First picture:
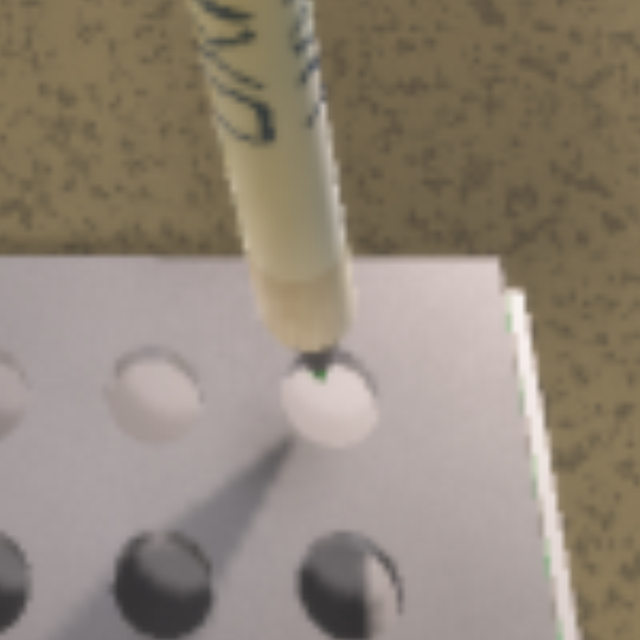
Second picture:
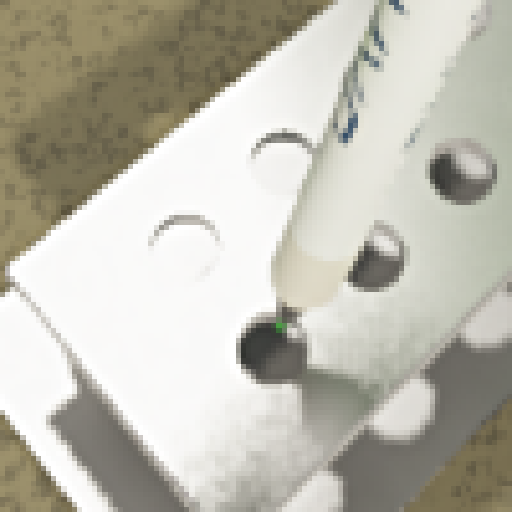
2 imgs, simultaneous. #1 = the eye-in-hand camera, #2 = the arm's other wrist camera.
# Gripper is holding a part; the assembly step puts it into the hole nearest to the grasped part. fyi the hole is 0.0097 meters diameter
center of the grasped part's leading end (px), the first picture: (321, 377)
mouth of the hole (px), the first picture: (330, 396)
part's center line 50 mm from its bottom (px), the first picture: (271, 121)
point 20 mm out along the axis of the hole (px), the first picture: (345, 321)
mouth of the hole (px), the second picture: (272, 347)
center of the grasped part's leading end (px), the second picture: (281, 326)
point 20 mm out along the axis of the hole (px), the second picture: (276, 290)
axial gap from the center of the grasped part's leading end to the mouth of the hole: 5 mm
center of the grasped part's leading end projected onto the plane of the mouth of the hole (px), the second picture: (279, 340)
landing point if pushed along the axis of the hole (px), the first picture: (317, 395)

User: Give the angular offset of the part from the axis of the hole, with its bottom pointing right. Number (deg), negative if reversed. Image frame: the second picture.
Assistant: -8

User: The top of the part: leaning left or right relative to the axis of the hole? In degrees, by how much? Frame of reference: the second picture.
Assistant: right, 8°

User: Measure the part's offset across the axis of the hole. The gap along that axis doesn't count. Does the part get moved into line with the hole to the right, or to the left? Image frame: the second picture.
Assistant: left

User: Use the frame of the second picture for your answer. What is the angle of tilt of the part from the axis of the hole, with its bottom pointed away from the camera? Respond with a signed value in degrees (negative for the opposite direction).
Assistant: -3

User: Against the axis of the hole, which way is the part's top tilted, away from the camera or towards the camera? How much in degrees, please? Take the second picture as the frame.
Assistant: away, 3°
